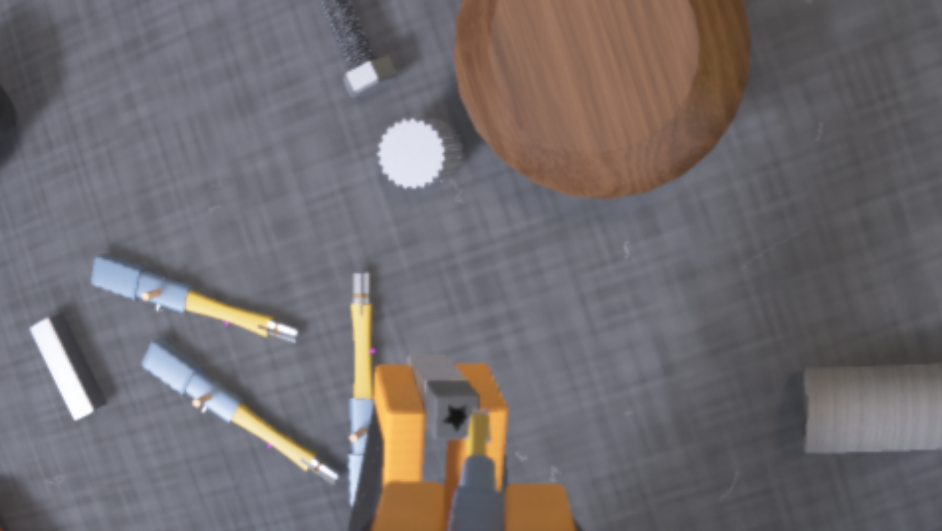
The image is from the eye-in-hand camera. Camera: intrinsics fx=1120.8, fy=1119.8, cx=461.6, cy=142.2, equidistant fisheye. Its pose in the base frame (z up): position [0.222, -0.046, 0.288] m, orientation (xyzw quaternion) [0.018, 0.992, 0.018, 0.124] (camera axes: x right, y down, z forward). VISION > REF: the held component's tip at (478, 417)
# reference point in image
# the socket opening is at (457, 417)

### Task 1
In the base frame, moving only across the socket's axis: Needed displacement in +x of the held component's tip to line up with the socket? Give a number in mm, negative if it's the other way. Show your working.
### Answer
Move right ≈ -3.3 mm, along [-0.90, 0.04, -0.43]
Move down in the image ≈ 0.1 mm, along [0.04, 1.00, 0.02]
x: -3.3 × -0.9 + 0.1 × 0.04 = 3.0 mm
Answer: 3.0
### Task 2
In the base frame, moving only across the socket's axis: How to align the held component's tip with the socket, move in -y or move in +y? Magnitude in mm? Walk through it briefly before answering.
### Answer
Move right ≈ -3.3 mm, along [-0.90, 0.04, -0.43]
Move down in the image ≈ 0.1 mm, along [0.04, 1.00, 0.02]
y: -3.3 × 0.04 + 0.1 × 1.0 = 0.0 mm
Answer: 0.0 mm
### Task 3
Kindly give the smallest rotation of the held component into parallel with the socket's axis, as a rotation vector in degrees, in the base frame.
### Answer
[-1, -12, -1]
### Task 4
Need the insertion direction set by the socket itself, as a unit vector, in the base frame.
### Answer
[0.43, 0.00, -0.90]
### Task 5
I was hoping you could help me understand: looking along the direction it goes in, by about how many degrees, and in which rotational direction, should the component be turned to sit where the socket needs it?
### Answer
8° counterclockwise
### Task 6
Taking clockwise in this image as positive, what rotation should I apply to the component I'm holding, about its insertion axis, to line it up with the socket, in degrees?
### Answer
-8°
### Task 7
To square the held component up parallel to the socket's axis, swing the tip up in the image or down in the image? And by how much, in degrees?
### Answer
1° up
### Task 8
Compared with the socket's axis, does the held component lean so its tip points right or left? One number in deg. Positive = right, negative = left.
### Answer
12
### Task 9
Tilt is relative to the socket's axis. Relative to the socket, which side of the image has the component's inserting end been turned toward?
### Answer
Right
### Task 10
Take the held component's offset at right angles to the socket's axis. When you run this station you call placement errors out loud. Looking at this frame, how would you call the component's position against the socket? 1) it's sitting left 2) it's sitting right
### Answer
2
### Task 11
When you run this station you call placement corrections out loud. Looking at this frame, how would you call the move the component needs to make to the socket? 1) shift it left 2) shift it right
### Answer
1
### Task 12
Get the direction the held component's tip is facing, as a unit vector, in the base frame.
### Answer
[0.22, 0.03, -0.97]
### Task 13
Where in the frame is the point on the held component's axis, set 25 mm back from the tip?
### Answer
(477, 462)
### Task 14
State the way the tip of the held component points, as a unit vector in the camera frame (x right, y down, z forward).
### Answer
[0.02, -0.01, 1.00]
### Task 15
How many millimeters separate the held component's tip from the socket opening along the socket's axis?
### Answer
1.2 mm
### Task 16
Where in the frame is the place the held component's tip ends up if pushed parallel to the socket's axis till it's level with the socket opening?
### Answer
(477, 415)
